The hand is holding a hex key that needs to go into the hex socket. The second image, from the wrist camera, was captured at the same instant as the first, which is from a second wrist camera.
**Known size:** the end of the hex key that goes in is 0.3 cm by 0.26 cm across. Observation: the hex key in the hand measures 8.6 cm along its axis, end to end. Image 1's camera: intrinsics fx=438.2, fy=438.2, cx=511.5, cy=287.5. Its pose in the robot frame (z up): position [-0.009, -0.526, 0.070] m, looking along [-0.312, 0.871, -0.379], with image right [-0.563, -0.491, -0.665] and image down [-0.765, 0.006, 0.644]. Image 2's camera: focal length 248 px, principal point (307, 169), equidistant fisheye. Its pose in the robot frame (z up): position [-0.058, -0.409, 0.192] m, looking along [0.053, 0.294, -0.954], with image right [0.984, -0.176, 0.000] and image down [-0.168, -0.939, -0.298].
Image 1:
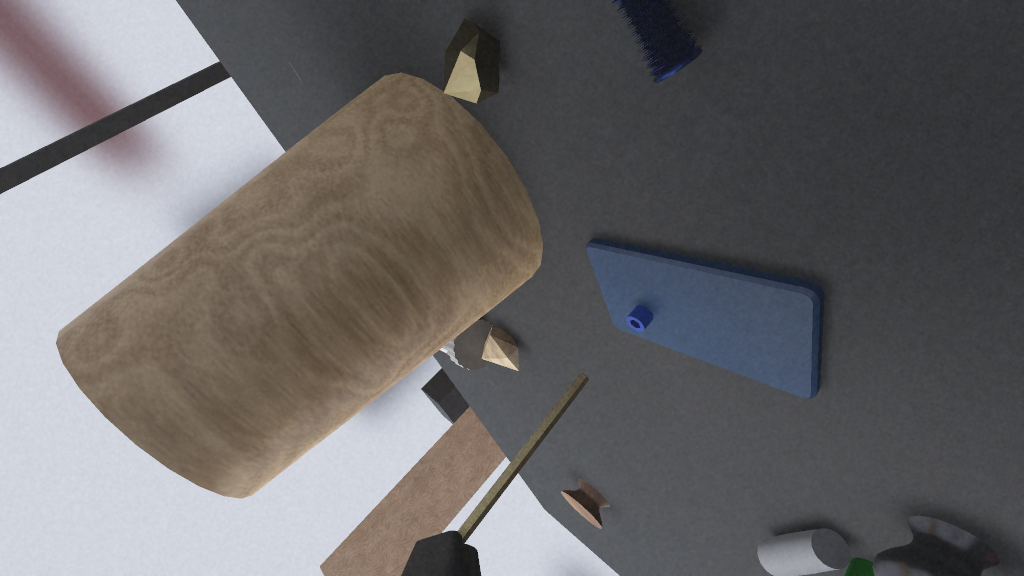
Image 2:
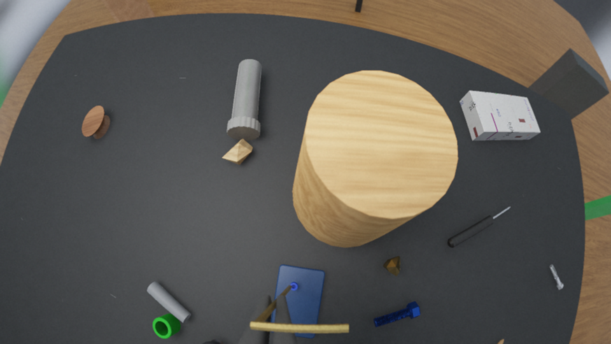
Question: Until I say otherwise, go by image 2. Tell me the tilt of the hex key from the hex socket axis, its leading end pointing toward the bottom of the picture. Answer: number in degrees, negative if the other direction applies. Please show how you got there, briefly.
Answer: Leading end at (290, 286)
50 mm back along its center line: (275, 303)
If it were straight, that would be at (282, 304)
The difference has a component of 1.0 px toward the top of the picture
At about 2.04 px/mm, that's 1.0 / 2.04 = 0.5 mm
Its rear end leans asin(0.5 / 50) = 1° that way, so its leading end points toward the bottom of the picture
Answer: 1
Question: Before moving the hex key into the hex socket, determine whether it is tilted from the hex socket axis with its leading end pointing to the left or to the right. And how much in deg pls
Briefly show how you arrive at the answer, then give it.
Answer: Leading end at (290, 286)
50 mm back along its center line: (275, 303)
If it were straight, that would be at (282, 304)
The difference has a component of 7.0 px to the left
At about 2.19 px/mm, that's 7.0 / 2.19 = 3.2 mm
Its rear end leans asin(3.2 / 50) = 4° that way, so its leading end points to the right
Answer: 4° right
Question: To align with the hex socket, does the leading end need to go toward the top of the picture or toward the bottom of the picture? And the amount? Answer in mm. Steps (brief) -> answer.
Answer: Leading end at (290, 286), hex socket at (293, 286)
Gap along the axis ≈ 19.9 mm
Pushed straight in, it lands at (292, 282)
Its miss has a component of 4.2 px toward the top of the picture
Scale that way ≈ 1.31 px/mm
Offset = 4.2 / 1.31 = 3.2 mm
Answer: 3.2 mm down
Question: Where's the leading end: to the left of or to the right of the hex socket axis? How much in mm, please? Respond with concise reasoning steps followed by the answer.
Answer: Leading end at (290, 286), hex socket at (293, 286)
Gap along the axis ≈ 19.9 mm
Pushed straight in, it lands at (292, 282)
Its miss has a component of 1.7 px to the left
Scale that way ≈ 1.37 px/mm
Offset = 1.7 / 1.37 = 1.2 mm
Answer: 1.2 mm left
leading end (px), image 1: (584, 376)
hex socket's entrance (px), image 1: (635, 324)
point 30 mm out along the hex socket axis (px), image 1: (567, 406)
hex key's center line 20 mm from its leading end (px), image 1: (537, 437)
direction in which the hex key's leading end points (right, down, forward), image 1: [0.64, -0.69, 0.34]
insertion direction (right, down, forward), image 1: [0.66, -0.64, 0.38]
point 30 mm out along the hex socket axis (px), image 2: (291, 294)
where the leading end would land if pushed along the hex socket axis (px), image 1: (627, 325)
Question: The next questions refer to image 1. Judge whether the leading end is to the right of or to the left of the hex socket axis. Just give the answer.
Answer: left
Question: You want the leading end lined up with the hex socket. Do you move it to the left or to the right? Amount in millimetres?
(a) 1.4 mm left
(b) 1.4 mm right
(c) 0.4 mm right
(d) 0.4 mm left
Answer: b
